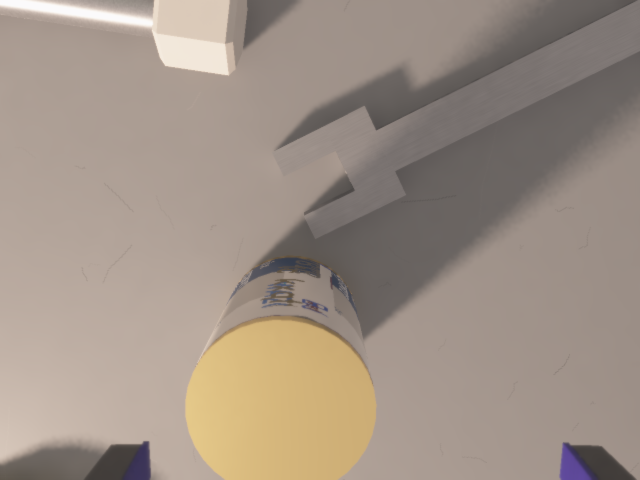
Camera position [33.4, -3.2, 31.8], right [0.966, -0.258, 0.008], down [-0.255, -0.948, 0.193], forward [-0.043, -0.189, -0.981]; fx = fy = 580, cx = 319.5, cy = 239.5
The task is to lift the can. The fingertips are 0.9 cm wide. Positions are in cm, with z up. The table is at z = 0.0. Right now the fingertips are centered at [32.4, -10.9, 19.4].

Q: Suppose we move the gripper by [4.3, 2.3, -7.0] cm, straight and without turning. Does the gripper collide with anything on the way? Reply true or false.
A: false

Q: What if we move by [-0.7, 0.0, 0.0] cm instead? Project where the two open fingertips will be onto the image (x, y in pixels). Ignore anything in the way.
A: [123, 465] and [532, 466]

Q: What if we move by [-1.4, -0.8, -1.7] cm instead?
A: [126, 460] and [486, 460]

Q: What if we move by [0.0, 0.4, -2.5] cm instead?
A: [171, 394] and [520, 396]
